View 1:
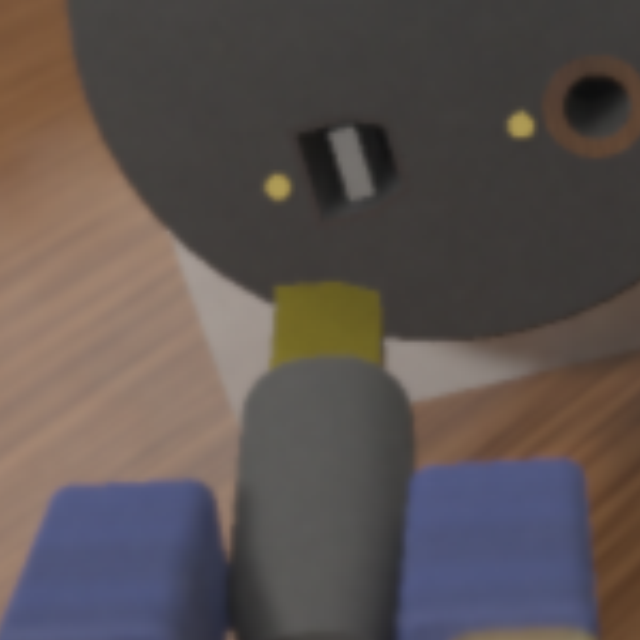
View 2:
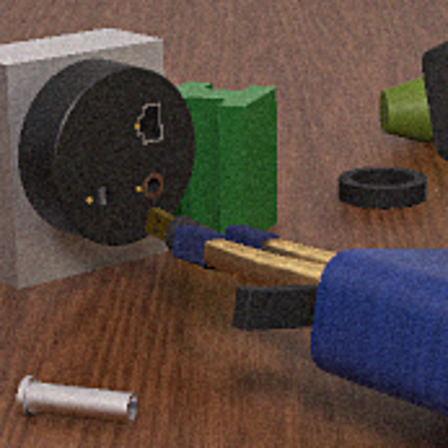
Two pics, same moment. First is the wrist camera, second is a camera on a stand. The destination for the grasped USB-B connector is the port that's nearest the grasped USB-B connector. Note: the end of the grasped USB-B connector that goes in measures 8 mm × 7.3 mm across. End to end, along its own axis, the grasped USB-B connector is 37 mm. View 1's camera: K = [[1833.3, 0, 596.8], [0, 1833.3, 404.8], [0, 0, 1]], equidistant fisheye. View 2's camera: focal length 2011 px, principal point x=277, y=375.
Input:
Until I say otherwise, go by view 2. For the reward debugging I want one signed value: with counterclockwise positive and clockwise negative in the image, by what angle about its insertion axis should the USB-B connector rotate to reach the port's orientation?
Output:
11°

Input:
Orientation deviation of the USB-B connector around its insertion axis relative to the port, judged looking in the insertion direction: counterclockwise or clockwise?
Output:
clockwise

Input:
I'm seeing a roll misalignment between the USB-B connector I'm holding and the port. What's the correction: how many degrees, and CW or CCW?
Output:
11° CCW

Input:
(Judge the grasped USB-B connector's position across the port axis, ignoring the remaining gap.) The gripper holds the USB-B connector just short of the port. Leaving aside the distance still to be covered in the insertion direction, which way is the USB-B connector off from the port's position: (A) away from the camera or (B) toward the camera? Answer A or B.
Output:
A

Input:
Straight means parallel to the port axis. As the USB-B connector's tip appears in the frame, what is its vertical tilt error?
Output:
Tip tilted up

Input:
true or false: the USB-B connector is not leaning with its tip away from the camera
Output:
true

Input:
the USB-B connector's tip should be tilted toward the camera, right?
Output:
no

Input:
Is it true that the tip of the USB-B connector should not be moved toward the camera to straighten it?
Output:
Yes

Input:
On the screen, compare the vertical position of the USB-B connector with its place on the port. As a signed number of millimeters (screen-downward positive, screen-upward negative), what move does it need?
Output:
-2.3 mm

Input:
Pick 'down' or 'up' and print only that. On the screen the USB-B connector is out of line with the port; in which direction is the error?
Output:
down

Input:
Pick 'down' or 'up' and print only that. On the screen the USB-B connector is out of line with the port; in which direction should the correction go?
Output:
up
